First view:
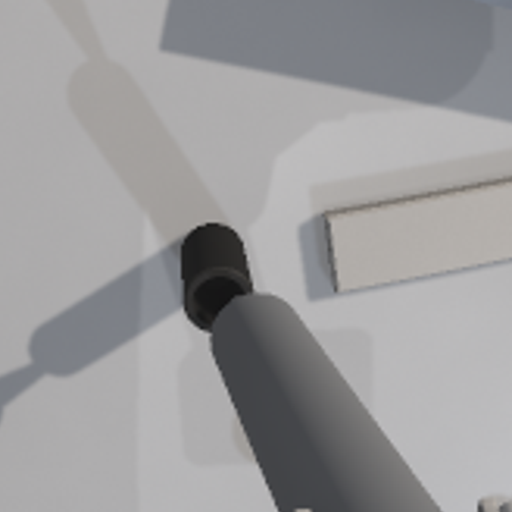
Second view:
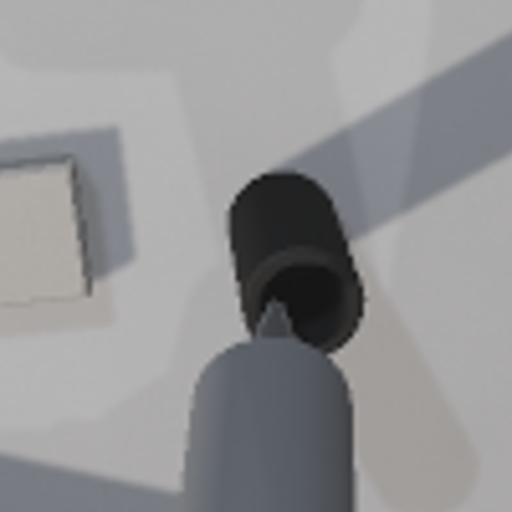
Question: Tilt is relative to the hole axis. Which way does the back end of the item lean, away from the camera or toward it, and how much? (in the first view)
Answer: Toward the camera, 5 degrees.

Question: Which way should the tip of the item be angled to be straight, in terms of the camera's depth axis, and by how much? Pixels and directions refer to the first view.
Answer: Toward the camera, 5°

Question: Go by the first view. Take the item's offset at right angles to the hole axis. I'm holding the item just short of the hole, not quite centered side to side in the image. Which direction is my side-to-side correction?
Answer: Leftward.

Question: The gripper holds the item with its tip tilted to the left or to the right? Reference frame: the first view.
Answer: The tip is tilted to the left.
